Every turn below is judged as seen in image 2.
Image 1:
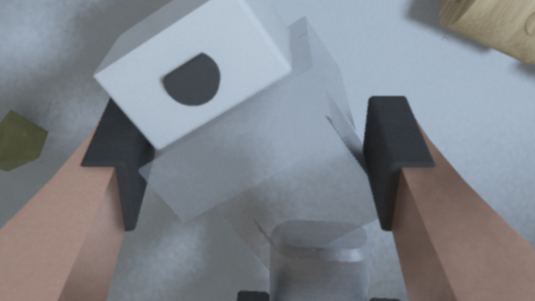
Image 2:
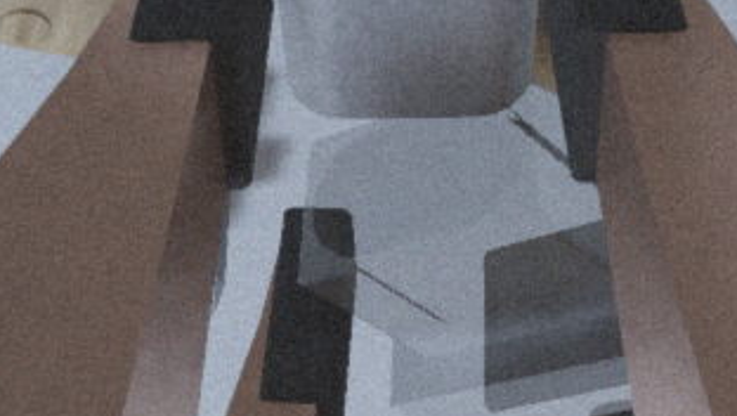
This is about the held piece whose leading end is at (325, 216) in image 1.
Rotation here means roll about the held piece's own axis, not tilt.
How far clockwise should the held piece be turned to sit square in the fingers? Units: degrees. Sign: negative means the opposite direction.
+2
